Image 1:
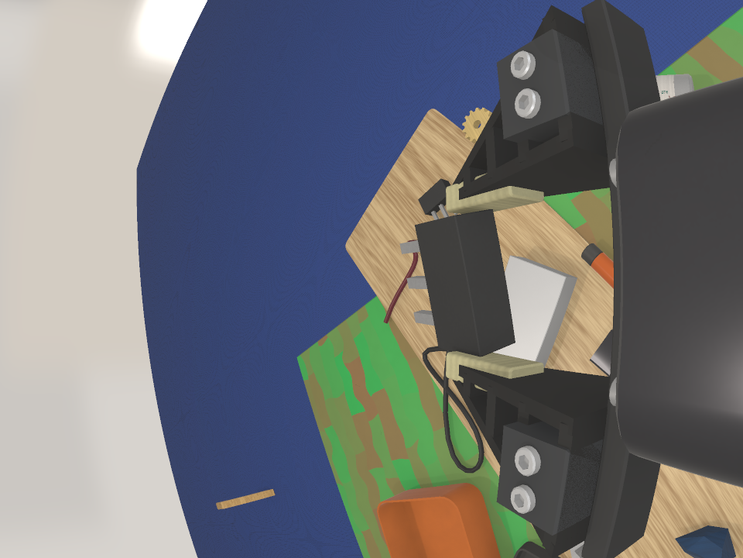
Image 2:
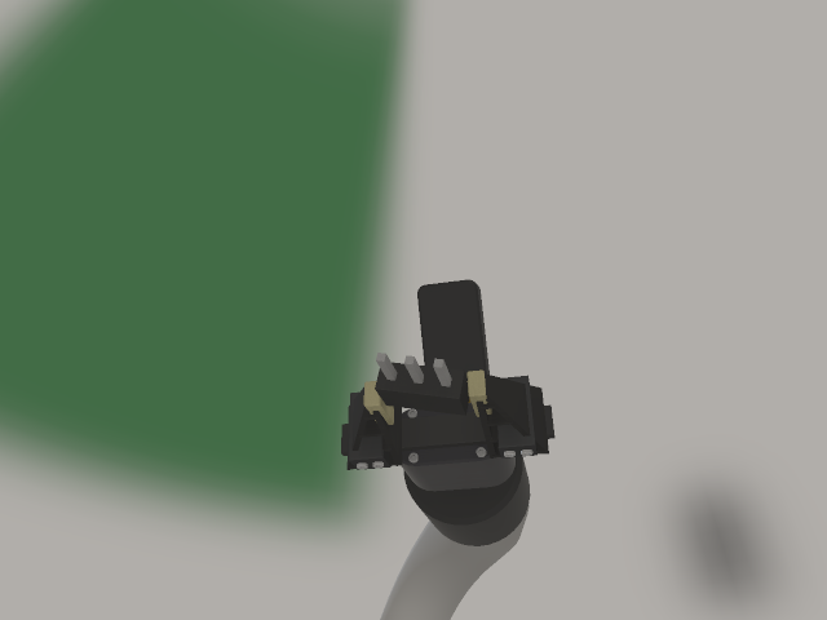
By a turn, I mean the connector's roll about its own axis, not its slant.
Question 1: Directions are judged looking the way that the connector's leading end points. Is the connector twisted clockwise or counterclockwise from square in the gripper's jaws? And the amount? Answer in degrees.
Counterclockwise, 13°

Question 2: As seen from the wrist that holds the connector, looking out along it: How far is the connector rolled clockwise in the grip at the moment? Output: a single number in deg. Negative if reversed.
-13
